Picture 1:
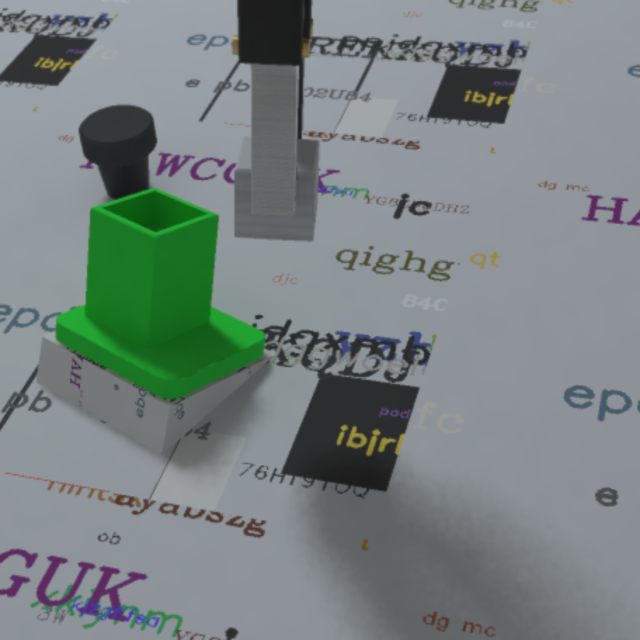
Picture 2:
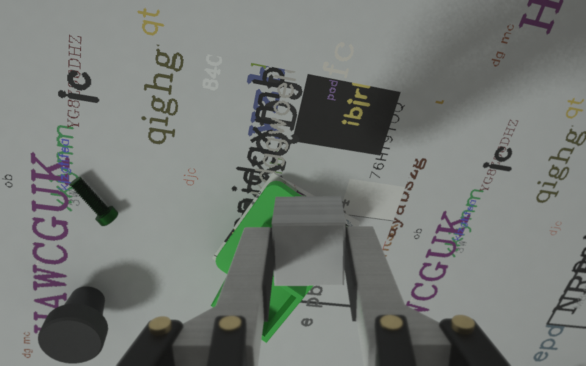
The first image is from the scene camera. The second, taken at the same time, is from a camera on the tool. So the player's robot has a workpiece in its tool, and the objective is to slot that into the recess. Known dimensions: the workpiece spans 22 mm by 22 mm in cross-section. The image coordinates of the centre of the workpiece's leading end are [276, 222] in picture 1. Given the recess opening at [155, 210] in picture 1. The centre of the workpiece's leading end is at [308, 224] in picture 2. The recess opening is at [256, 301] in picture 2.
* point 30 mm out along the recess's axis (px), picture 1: [161, 116]
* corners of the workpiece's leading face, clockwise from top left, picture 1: [244, 203], [315, 206], [311, 241], [236, 237]
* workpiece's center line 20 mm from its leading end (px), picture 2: [308, 253]
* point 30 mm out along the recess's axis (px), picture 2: [238, 348]
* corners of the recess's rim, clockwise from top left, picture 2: [248, 265], [296, 297], [264, 336], [218, 305]
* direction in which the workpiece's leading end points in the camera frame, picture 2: [0.02, -0.36, 0.93]
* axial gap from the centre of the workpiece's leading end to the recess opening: 10.2 mm
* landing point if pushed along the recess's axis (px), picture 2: [311, 214]
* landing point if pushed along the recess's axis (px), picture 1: [273, 254]
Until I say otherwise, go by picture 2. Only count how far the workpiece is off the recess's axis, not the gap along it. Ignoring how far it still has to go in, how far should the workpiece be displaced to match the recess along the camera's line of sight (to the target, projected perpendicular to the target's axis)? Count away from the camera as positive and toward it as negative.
+42.5 mm
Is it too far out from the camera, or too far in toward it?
Too far in toward the camera, 42.5 mm.
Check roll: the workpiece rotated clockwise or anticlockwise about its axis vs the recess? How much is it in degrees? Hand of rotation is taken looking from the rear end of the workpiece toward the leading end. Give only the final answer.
anticlockwise, 35°
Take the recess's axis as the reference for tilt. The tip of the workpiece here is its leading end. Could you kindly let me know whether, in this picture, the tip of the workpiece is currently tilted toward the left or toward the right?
The tip is tilted toward the left.
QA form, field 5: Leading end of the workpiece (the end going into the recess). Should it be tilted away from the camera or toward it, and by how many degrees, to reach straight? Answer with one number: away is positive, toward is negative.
2°
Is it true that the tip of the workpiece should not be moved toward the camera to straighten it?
Yes
